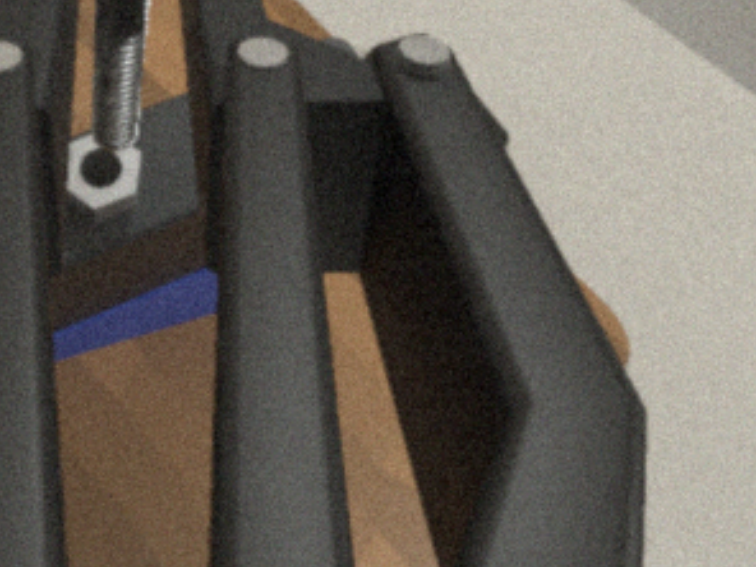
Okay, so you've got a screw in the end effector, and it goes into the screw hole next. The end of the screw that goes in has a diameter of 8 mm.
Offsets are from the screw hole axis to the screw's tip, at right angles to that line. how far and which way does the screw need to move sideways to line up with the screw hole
2.8 mm left
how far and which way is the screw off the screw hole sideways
2.8 mm right
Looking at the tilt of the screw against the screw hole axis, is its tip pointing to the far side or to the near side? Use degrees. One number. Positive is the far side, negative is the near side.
-10
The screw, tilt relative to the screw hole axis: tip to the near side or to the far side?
near side
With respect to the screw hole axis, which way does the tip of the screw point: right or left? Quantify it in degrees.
left, 4°
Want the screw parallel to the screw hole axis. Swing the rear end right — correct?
no
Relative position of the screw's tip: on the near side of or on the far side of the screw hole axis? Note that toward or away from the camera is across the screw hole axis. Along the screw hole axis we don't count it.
near side
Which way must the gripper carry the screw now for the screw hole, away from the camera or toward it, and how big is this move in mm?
Away from the camera, 6.1 mm.
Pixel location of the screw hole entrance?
(100, 168)
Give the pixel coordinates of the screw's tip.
(114, 133)
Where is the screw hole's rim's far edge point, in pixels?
(99, 148)
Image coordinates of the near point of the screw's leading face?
(115, 152)
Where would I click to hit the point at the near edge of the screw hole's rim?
(101, 188)
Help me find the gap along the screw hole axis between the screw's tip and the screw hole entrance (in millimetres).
27.3 mm
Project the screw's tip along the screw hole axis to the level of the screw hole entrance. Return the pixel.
(117, 197)
